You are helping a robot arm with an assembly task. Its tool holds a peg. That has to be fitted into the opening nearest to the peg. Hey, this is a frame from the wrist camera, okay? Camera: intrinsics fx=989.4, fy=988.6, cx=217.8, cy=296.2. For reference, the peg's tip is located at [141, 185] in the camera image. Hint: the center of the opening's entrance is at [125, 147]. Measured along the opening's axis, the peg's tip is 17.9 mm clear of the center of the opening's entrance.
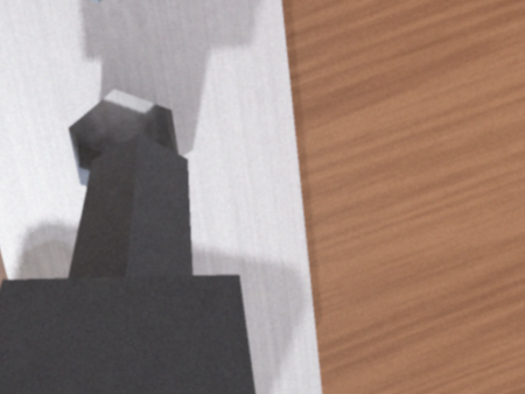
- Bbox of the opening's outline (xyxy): [69, 91, 179, 200]
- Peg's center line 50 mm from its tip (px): [133, 287]
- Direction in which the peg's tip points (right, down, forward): [-0.04, -0.47, 0.88]
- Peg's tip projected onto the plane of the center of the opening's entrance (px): [135, 160]
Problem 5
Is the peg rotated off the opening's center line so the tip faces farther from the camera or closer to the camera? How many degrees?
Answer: Closer, 1 degree
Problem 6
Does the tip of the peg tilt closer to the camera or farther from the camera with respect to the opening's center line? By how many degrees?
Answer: Closer, 1 degree
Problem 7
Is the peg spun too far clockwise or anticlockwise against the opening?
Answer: clockwise
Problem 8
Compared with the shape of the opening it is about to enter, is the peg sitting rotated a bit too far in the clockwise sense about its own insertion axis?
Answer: Yes
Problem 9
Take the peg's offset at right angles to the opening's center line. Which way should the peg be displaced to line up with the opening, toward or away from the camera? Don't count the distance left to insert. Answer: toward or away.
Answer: toward
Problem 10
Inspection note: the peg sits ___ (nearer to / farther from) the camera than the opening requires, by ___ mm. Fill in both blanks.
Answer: Farther from, 3.7 mm
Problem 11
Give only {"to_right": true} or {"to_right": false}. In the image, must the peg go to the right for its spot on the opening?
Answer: {"to_right": false}
